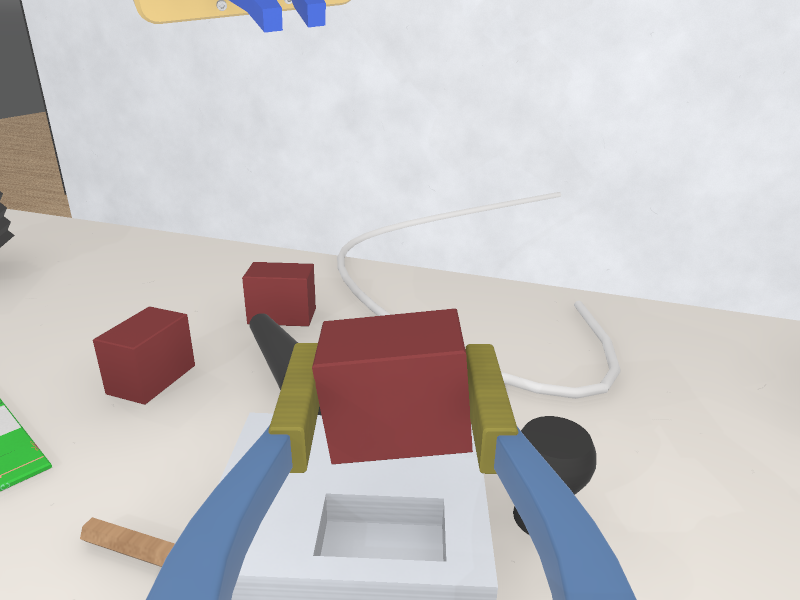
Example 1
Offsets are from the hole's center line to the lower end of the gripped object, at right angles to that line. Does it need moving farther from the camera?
No.

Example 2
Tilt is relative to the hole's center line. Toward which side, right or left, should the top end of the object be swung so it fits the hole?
right

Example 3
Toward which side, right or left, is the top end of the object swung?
left

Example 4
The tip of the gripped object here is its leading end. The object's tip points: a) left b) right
b

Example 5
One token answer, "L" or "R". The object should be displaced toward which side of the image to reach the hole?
L

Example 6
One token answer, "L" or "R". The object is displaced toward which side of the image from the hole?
R

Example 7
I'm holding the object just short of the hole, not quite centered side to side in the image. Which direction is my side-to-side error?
Rightward.

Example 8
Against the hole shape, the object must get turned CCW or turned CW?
CW

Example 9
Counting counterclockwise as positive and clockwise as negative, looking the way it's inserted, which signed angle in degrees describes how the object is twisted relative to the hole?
2°
